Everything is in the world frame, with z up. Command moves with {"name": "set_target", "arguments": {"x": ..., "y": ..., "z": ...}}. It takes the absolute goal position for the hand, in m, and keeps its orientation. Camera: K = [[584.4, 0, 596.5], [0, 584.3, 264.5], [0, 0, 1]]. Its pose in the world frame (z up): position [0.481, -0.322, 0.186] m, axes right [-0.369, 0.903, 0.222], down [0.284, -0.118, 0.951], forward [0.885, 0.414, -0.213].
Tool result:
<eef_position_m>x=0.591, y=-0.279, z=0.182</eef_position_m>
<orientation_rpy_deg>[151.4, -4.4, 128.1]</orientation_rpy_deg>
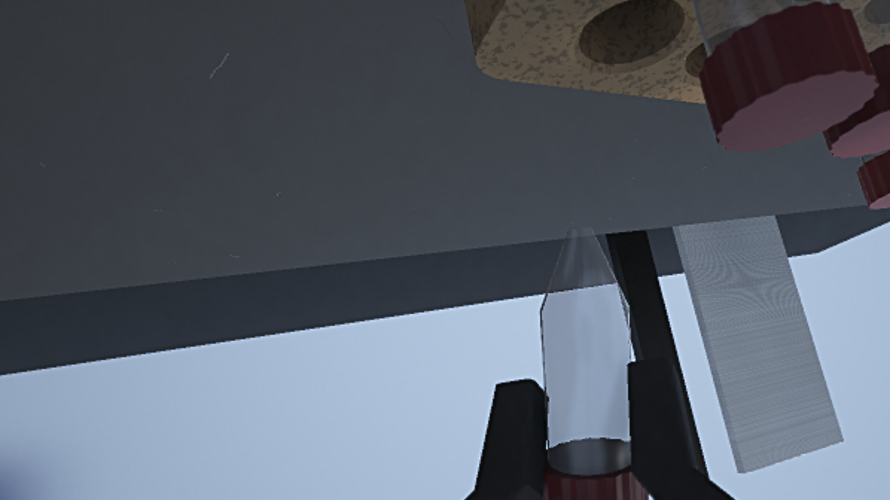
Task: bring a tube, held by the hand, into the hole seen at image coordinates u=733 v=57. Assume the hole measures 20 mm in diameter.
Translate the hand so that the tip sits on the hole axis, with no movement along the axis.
{"name": "set_target", "arguments": {"x": 0.577, "y": -0.242, "z": 0.182}}
